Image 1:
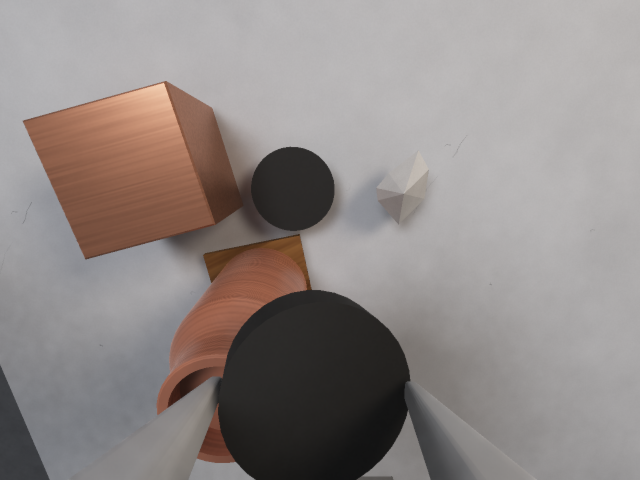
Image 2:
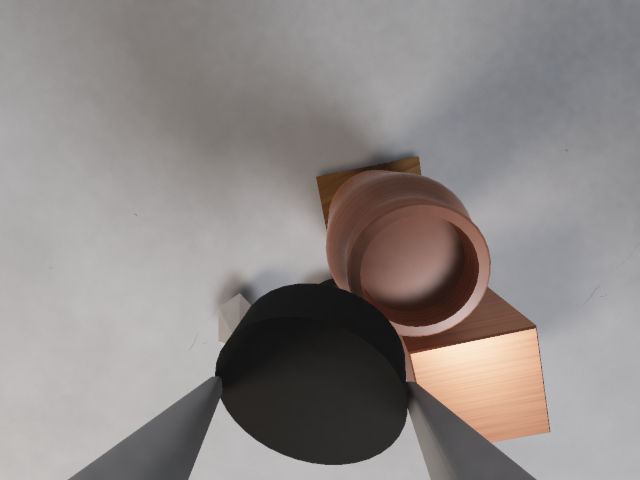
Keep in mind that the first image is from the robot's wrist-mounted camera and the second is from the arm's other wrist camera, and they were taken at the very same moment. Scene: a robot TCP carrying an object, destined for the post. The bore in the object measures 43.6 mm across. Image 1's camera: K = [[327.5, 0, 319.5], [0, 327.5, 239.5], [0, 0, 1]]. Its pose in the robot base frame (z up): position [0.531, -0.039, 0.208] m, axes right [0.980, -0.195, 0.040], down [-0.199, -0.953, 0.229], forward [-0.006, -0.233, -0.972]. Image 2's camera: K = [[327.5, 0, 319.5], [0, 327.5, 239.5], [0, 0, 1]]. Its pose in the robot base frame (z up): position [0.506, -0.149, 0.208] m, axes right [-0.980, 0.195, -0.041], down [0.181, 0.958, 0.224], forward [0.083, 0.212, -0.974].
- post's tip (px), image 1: [221, 412]
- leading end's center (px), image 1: [310, 372]
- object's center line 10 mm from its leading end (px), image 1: [316, 389]
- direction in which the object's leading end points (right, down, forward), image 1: [-0.20, -0.05, 0.98]
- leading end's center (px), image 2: [318, 355]
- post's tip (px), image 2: [418, 273]
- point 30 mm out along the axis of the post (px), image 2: [454, 319]
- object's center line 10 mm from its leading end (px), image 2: [310, 383]
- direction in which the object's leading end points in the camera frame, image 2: [0.20, -0.39, 0.90]
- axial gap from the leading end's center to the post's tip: 10.4 mm
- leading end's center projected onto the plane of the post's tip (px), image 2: [320, 337]
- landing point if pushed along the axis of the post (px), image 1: [309, 352]
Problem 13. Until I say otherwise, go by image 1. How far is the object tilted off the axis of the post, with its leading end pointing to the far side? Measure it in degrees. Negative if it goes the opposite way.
12
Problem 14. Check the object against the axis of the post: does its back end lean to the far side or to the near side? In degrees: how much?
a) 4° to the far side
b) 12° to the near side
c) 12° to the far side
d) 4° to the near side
b
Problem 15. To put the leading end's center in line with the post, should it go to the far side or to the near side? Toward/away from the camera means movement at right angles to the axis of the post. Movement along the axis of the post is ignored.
far side
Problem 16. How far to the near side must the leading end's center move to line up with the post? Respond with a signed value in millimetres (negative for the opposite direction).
-27.5
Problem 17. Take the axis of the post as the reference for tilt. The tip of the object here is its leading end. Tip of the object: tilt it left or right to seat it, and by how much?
Right by 7°
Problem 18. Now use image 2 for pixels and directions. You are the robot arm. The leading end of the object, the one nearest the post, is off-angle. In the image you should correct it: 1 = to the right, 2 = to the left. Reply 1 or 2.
2
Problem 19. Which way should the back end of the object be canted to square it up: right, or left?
It should be canted right.
